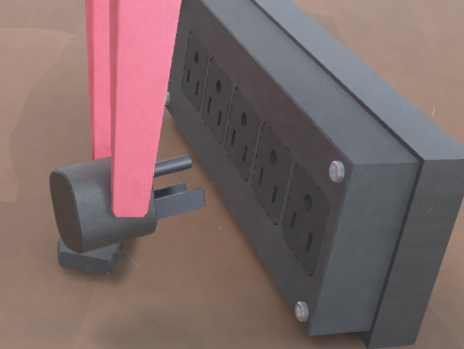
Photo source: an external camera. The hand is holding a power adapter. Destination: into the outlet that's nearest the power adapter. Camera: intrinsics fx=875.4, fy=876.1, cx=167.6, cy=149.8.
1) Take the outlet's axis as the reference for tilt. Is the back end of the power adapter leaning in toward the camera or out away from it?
toward

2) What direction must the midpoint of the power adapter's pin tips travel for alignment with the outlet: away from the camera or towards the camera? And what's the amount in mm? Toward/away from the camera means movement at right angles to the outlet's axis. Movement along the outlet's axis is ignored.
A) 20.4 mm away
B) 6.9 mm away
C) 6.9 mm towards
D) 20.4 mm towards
B

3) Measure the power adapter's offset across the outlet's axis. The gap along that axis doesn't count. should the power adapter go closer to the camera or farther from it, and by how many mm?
farther from the camera, 6.9 mm

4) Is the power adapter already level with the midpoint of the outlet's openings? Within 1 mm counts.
No

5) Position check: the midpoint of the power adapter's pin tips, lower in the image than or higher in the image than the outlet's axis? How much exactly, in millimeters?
Lower, 1.1 mm

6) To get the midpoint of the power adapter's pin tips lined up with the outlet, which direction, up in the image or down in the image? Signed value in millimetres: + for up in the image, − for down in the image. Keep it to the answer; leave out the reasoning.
1.1

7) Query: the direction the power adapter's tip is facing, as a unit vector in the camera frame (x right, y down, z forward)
[0.89, -0.21, 0.39]

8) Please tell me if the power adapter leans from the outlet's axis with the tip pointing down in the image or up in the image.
Up

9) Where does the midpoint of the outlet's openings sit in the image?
(270, 173)

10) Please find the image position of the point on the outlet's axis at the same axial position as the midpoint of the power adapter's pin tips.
(185, 175)

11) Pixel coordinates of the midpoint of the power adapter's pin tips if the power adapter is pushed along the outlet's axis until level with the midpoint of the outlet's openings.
(278, 176)

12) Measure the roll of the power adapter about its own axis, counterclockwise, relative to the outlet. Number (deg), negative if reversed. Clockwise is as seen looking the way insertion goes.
22

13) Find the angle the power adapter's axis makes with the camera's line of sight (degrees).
66 degrees

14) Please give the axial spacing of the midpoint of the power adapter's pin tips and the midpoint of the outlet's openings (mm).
30.7 mm

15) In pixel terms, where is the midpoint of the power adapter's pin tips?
(192, 178)
